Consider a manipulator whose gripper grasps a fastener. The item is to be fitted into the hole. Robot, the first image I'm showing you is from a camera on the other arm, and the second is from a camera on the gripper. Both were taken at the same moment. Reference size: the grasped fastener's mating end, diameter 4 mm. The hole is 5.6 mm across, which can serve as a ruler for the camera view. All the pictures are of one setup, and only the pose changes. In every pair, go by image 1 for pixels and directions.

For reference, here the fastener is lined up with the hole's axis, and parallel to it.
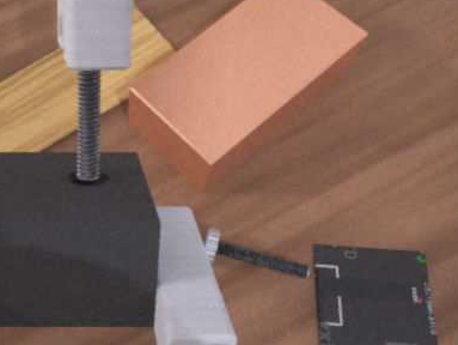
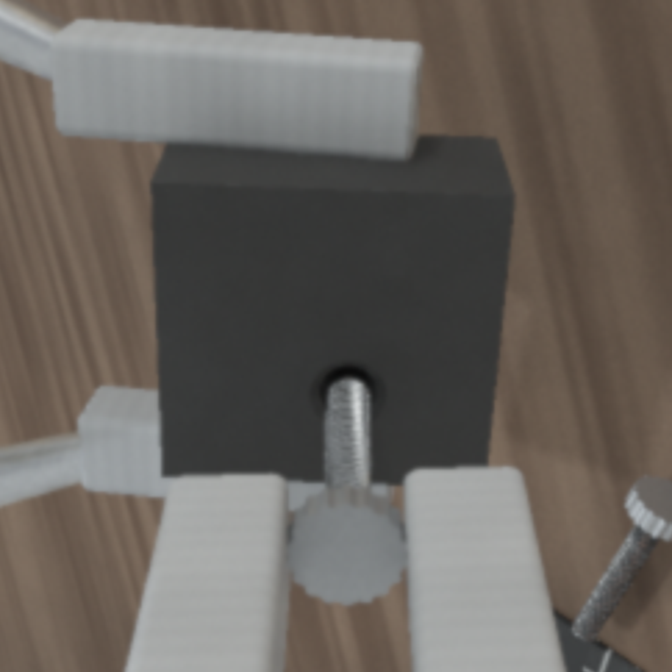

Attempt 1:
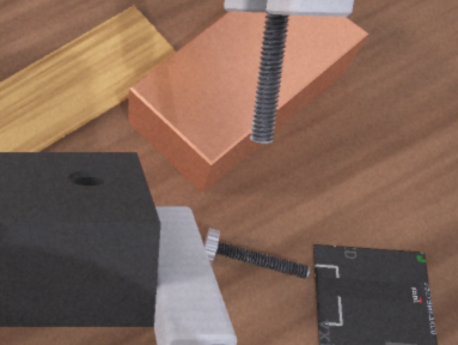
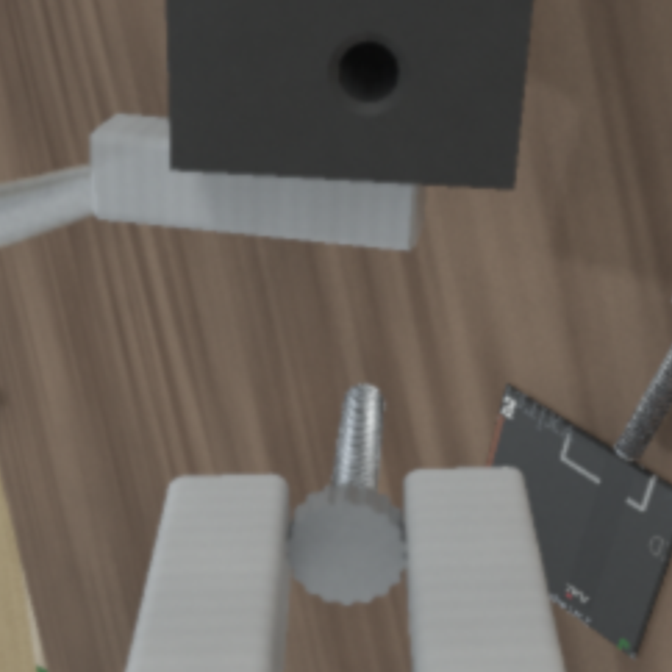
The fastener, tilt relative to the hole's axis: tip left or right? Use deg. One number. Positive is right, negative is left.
0.0
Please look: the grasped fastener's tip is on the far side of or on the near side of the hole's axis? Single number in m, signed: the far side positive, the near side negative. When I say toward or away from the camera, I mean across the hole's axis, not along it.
0.0068
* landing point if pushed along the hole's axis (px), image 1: (256, 175)

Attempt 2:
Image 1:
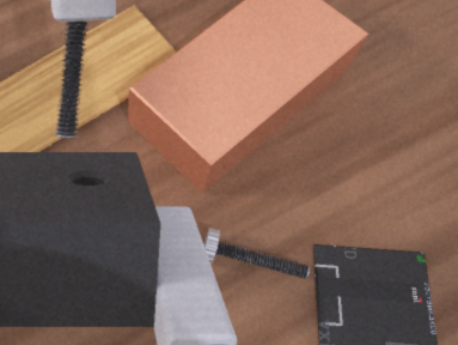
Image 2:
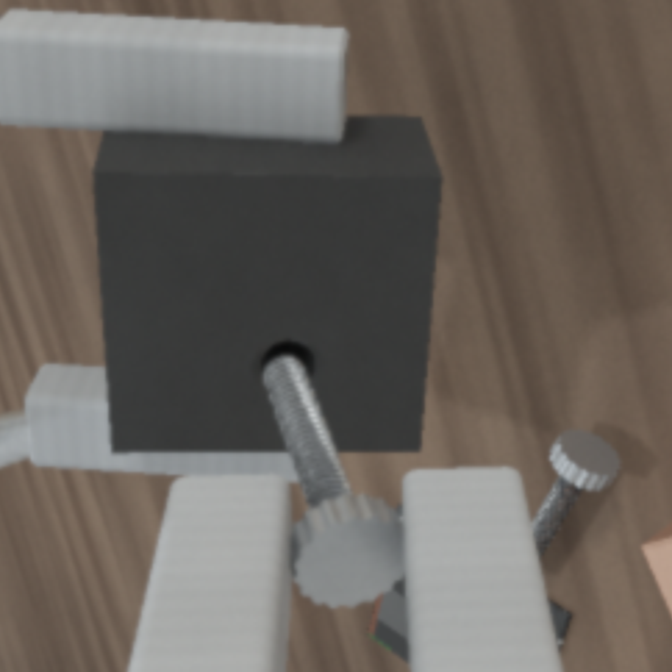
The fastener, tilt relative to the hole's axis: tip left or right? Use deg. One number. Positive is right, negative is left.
-5.4
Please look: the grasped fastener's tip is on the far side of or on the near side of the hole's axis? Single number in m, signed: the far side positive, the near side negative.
-0.0008
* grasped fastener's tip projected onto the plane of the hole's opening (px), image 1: (66, 179)

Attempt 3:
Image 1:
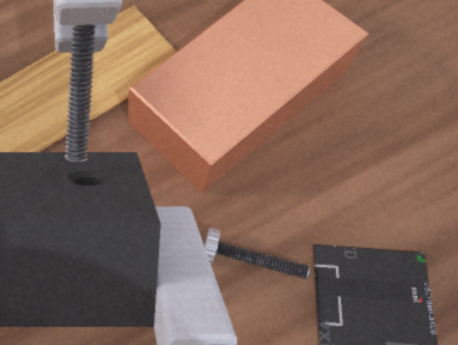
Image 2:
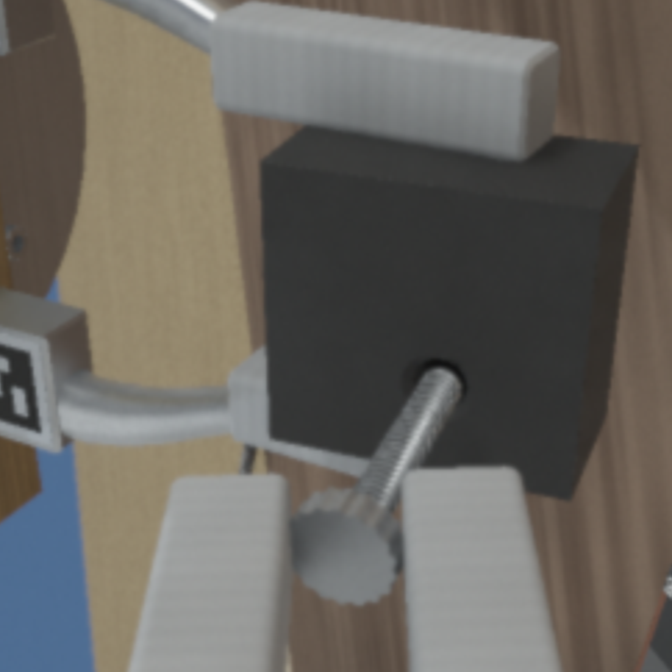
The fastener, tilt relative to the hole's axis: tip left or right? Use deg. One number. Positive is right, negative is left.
-3.1
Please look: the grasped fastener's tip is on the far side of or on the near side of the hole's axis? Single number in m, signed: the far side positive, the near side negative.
0.0013
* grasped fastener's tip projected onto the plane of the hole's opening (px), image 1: (76, 175)

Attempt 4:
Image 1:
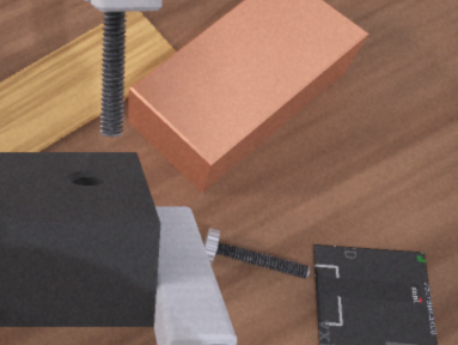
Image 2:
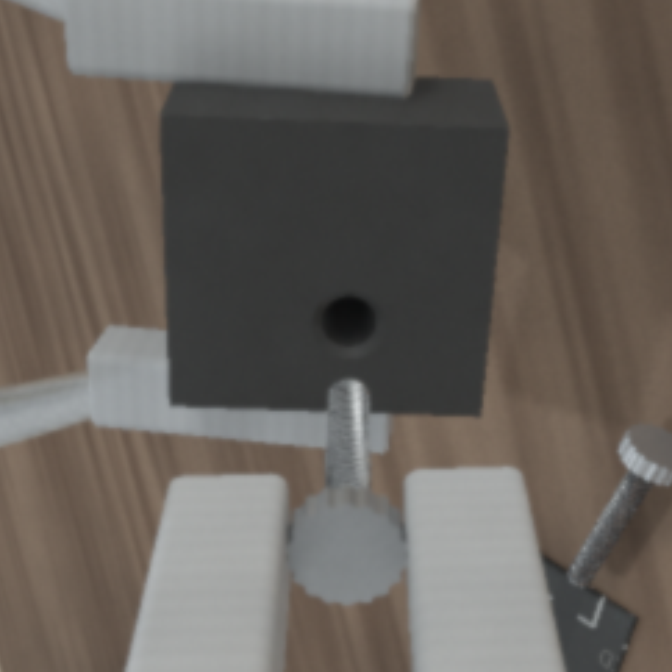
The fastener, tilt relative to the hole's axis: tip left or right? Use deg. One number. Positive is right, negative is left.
0.0
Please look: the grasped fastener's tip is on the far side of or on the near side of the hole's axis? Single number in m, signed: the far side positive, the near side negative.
0.0003
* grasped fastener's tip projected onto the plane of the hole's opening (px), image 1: (110, 177)
